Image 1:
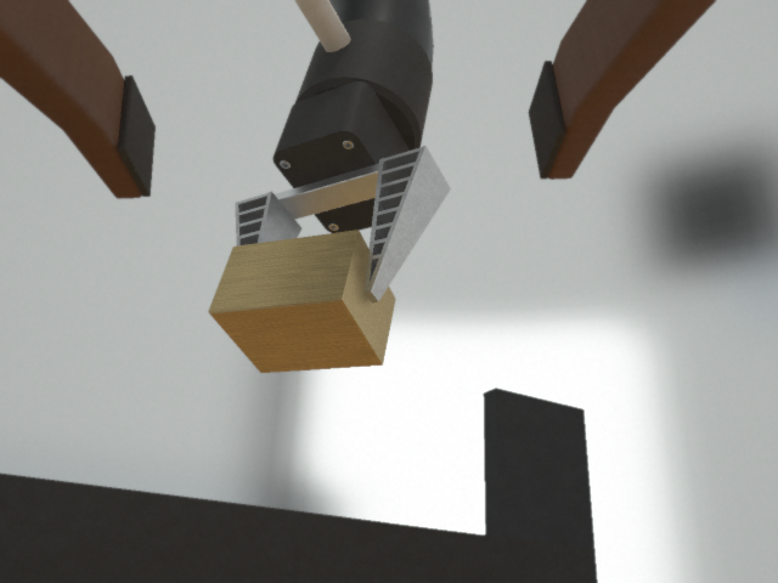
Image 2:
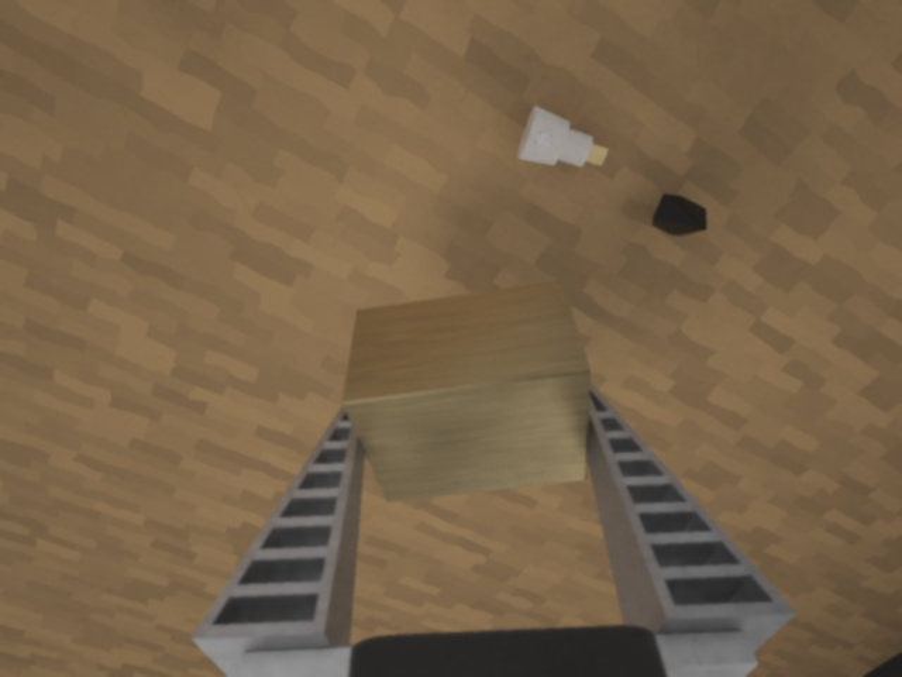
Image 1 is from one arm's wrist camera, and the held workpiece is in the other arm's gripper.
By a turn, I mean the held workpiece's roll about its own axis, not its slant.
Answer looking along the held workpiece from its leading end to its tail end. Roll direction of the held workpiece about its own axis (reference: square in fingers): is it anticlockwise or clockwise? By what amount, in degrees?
7.9° clockwise
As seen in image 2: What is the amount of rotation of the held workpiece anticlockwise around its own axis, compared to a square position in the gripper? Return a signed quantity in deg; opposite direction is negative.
+7.9
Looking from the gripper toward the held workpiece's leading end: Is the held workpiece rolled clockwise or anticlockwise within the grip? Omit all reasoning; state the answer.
Anticlockwise
